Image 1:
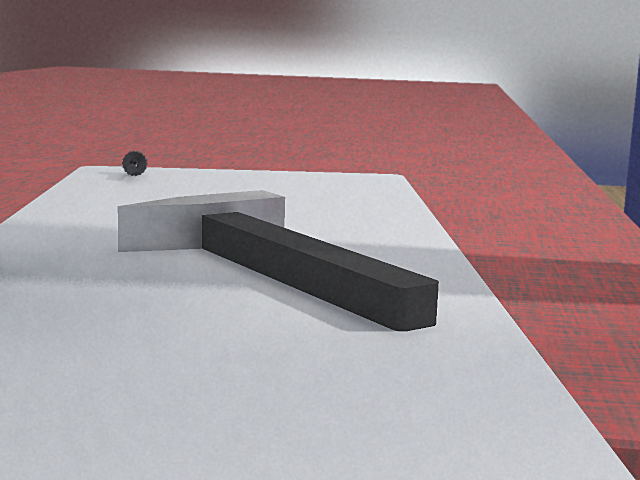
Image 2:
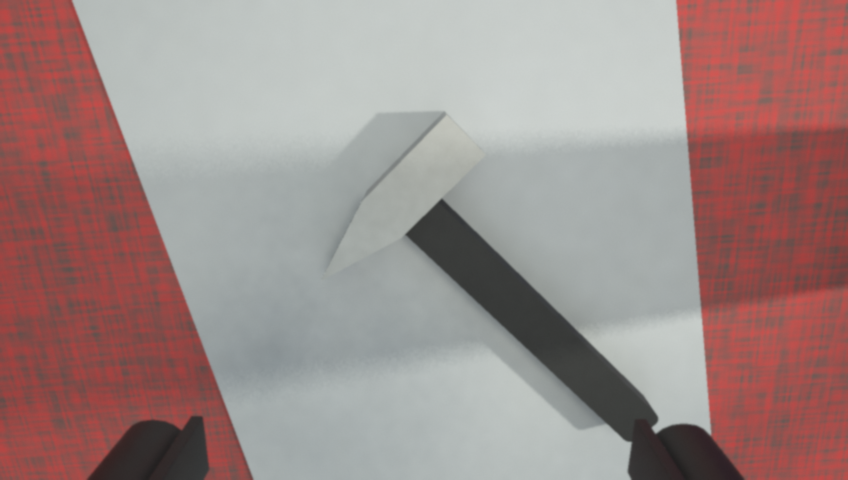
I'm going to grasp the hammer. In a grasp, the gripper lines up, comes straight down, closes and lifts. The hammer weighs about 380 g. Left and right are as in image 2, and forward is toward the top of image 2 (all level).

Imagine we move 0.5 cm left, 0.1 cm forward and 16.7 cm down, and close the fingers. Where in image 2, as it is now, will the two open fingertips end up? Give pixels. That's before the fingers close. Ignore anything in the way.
(330, 206) and (488, 208)

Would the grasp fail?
No.
